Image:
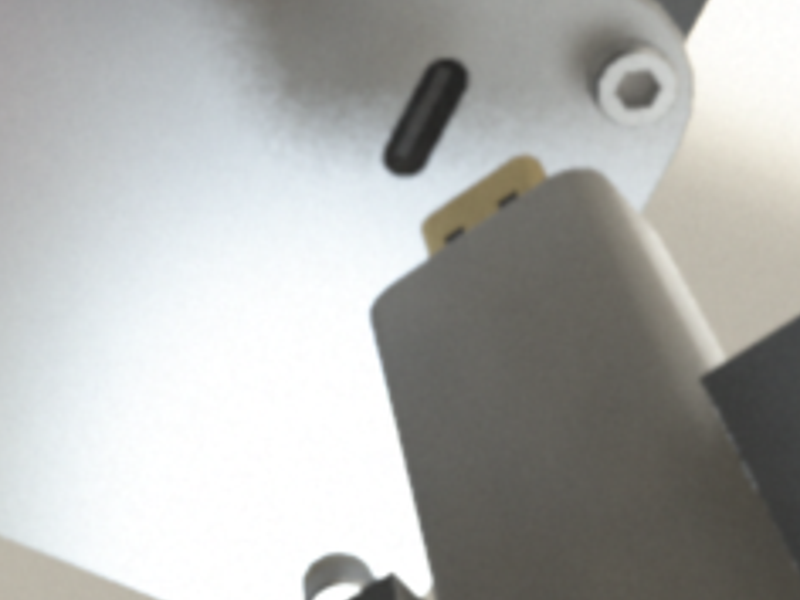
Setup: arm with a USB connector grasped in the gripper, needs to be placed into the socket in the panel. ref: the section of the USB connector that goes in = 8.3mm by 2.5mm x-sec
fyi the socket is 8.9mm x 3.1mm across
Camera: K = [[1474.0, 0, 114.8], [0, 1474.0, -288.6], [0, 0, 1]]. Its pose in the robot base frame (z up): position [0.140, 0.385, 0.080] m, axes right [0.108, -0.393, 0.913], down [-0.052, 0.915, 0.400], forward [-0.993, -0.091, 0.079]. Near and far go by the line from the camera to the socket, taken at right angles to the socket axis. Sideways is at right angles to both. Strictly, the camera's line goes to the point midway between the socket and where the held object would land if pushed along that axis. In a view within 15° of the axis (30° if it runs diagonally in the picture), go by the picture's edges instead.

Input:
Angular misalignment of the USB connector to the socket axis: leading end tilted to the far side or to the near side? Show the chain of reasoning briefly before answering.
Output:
Leading end at (480, 198)
20 mm back along its center line: (585, 468)
If it were straight, that would be at (587, 429)
The difference has a component of 36.8 px to the far side
At about 19.46 px/mm, that's 36.8 / 19.46 = 1.9 mm
Its tail end leans asin(1.9 / 20) = 5° that way, so its leading end points to the near side
Answer: near side

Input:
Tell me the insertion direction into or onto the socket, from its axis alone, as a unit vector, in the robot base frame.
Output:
[-0.96, -0.27, 0.00]

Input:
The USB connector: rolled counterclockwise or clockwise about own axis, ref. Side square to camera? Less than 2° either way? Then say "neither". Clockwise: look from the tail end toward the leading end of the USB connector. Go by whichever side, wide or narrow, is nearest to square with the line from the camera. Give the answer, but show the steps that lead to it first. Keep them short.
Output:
Across its leading end, its midline runs from (424, 236) to (538, 159)
Square to the camera, that would run from (414, 220) to (548, 175)
So it's rolled about 18° counterclockwise
Answer: counterclockwise

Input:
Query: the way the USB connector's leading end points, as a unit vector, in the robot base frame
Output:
[-0.93, -0.36, -0.04]

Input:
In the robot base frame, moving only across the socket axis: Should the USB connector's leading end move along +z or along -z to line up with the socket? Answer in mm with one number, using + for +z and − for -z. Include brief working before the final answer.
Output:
Move right ≈ -1.1 mm, along [0.20, -0.72, 0.66]
Move to the far side ≈ -1.0 mm, along [-0.18, 0.64, 0.75]
z: -1.1 × 0.66 + -1.0 × 0.75 = -1.5 mm
Answer: -1.5

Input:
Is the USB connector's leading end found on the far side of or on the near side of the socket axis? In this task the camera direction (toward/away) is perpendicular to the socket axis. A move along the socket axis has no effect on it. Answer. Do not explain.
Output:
far side

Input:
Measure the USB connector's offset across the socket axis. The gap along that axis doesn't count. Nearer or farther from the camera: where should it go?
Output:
nearer

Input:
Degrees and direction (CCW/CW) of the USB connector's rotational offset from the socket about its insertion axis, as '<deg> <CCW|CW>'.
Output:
26 CW

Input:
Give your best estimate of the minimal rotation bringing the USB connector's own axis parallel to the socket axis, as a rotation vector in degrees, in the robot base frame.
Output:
[-1, 2, -5]

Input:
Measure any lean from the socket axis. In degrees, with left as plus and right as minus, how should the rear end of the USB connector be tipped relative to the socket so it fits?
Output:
-2°

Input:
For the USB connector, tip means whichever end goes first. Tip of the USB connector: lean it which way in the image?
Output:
Left
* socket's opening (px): (425, 118)
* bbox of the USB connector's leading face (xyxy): [420, 152, 542, 243]
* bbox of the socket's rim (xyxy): [382, 57, 469, 178]
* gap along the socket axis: 9.0 mm
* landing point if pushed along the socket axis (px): (447, 125)
